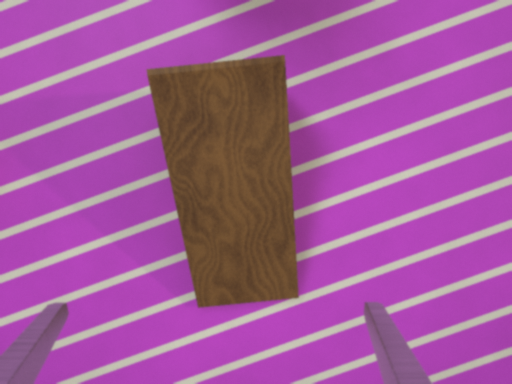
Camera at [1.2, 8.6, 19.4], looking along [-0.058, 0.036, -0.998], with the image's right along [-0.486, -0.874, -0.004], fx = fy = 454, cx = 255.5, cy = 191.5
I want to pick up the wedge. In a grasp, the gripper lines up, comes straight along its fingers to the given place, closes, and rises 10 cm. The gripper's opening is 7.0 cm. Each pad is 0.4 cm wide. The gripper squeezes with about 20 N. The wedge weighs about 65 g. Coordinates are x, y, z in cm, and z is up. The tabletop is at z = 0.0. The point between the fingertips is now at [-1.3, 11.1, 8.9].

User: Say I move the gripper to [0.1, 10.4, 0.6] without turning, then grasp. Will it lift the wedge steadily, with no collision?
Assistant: Yes

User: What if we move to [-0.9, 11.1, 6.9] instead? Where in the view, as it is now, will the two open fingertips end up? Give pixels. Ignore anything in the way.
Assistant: [91, 273] and [340, 272]

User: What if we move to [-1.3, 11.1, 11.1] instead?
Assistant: [20, 345] and [390, 344]
